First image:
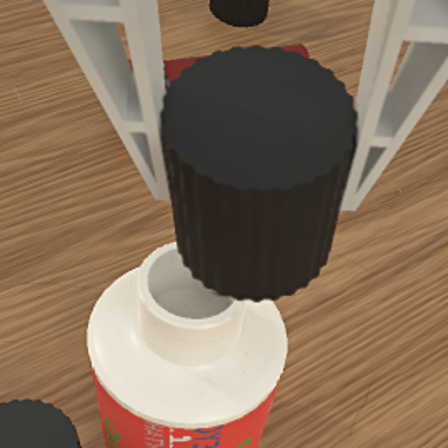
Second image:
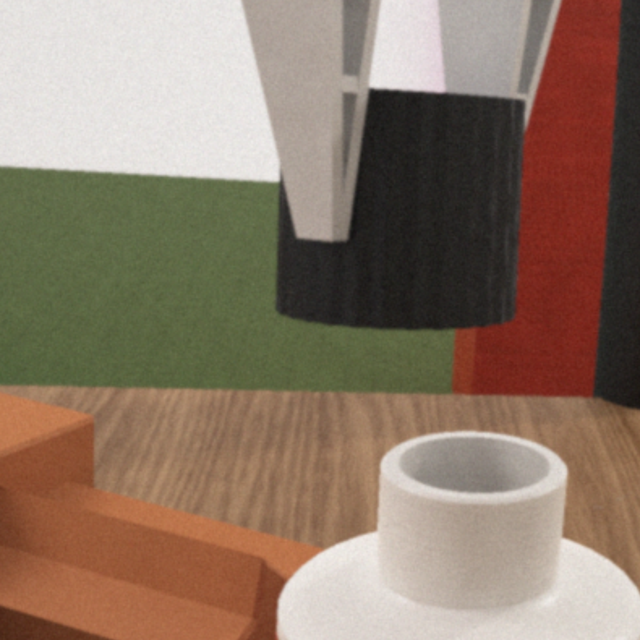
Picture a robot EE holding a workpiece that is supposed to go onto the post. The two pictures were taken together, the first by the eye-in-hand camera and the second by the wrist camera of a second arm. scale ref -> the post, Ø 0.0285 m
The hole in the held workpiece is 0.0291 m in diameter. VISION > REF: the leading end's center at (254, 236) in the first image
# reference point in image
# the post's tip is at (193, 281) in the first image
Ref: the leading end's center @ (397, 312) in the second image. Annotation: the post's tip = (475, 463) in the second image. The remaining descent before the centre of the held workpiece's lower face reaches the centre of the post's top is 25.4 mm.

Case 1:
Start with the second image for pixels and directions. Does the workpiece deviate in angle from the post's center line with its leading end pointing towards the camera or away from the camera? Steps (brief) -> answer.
If it were straight, the workpiece would be seen about 74° from end-on
It's seen about 82° from end-on
Its top leans 82 - 74 = 8° away from the camera, so its leading end points towards the camera
Final answer: towards

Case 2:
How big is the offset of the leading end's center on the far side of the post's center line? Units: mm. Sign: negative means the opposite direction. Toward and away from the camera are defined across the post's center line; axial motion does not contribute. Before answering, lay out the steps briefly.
The second image: leading end at (397, 312), post at (475, 463)
The first image: leading end at (254, 236), post at (193, 281)
Let g be the gap along the axis, d the offset away from the second image's camera, and s the offset to the right in the second image
s ≈ -12.7 mm
In the second image it looks 21.1 mm out along the axis: 0.93 g + 0.37 d + 0.01 s = 21.1
In the first image it looks 12.3 mm across the axis (right is positive): -0.84 d - 0.54 s = 12.3
Solving: g = 25.4 mm, d = -6.5 mm
Final answer: -6.5

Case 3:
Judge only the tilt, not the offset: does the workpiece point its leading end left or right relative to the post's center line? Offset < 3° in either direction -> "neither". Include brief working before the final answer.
Leading end at (397, 312)
30 mm back along its center line: (405, 103)
If it were straight, that would be at (408, 104)
The difference has a component of 3.6 px left
At about 7.28 px/mm, that's 3.6 / 7.28 = 0.5 mm
Its top leans asin(0.5 / 30) = 1° that way, so its leading end points right
Final answer: neither

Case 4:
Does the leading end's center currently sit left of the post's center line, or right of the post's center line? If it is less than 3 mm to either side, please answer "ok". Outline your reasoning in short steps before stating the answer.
Leading end at (397, 312), post at (475, 463)
Gap along the axis ≈ 25.4 mm
Pushed straight on, it lands at (389, 476)
Its miss has a component of 85.1 px left
Scale that way ≈ 6.7 px/mm
Offset = 85.1 / 6.7 = 12.7 mm
Final answer: left
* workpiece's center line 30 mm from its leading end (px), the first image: (259, 120)
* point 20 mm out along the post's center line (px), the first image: (197, 223)
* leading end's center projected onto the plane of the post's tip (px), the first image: (240, 308)

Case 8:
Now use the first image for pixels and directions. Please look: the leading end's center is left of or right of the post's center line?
right

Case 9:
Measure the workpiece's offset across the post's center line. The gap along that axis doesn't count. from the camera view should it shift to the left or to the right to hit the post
to the left

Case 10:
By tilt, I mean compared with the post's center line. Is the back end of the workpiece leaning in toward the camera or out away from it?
toward
